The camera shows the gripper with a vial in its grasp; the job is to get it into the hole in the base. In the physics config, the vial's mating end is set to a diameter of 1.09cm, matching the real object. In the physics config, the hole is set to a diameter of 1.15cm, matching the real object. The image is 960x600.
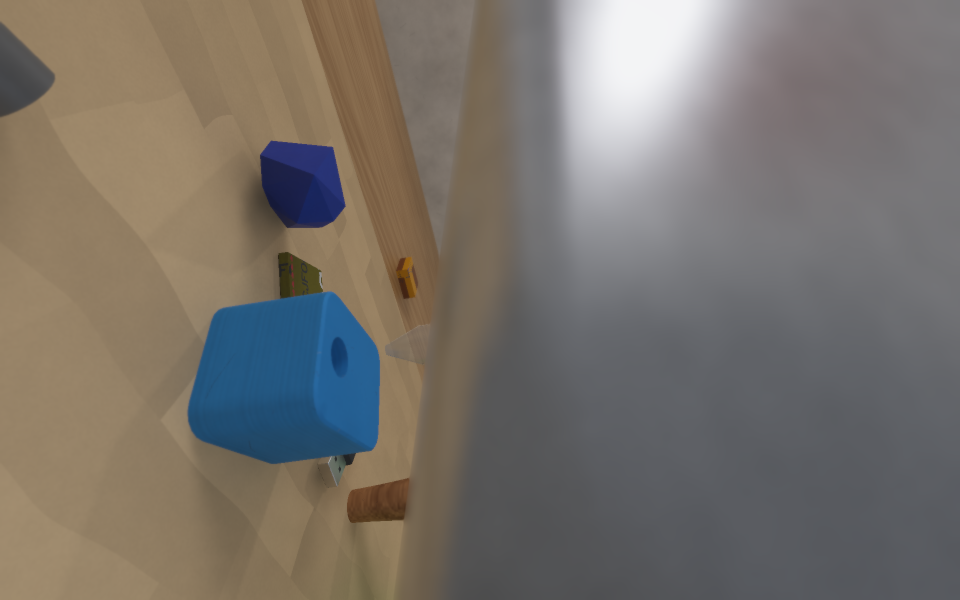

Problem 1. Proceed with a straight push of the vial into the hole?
Yes. It's lined up and straight, so slide it straight in.

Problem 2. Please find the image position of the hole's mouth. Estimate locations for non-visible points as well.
(339, 357)

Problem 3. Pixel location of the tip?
(386, 350)

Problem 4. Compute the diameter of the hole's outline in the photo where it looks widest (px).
41 px

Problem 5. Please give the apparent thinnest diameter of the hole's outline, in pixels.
16 px

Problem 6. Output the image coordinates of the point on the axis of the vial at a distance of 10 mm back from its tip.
(421, 345)

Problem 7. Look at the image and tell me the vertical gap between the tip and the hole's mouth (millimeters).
13.3 mm

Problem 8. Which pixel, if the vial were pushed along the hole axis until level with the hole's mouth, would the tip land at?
(339, 356)
